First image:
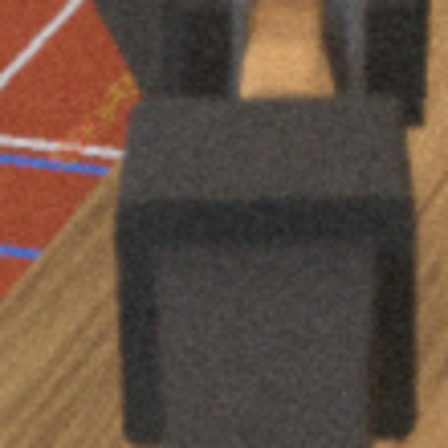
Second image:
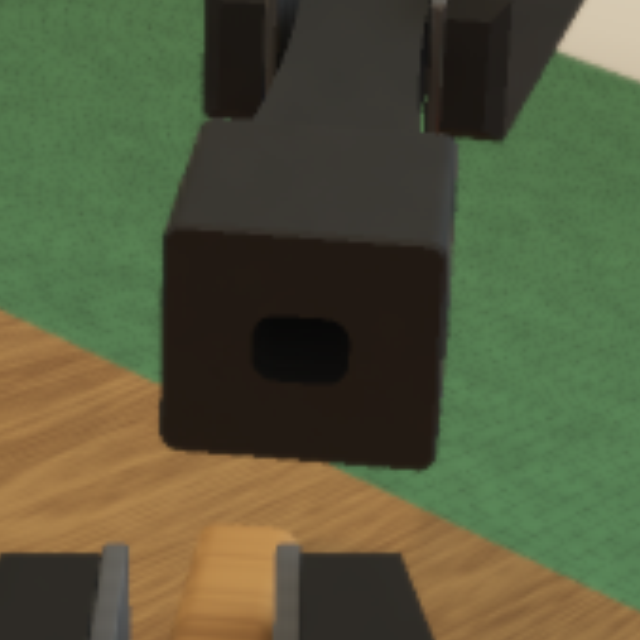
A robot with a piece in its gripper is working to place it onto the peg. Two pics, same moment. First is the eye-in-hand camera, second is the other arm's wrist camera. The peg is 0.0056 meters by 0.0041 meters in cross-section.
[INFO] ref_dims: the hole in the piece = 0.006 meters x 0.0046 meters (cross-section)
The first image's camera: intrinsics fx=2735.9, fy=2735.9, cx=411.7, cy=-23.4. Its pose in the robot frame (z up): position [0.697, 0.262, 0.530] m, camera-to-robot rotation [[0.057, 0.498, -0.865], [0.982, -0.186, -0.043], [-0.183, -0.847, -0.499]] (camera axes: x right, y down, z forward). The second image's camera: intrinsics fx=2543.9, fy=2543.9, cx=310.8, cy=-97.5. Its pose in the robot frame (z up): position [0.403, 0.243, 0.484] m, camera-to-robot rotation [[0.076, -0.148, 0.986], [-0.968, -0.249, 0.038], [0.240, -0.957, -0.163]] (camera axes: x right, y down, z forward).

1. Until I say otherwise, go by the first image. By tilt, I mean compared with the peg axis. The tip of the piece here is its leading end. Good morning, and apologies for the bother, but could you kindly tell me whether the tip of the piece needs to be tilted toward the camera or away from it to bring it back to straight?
Away
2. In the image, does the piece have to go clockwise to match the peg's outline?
Yes.
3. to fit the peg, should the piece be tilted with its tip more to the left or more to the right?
right
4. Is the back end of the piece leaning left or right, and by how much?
Right, 2°
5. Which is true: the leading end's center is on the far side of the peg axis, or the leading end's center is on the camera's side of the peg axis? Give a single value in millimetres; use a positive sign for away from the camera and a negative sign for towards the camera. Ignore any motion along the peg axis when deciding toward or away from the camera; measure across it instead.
+0.1
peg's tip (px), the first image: (279,104)
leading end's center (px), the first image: (269,211)
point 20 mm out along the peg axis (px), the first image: (268,208)
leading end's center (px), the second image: (300,350)
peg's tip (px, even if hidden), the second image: (250,548)
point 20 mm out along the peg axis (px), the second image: (300,351)
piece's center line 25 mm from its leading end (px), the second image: (336,176)
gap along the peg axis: 20.3 mm
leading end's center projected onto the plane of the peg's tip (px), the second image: (249,549)
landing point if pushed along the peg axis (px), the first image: (279,105)
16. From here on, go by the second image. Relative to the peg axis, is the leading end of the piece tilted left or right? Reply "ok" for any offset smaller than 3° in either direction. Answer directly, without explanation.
ok
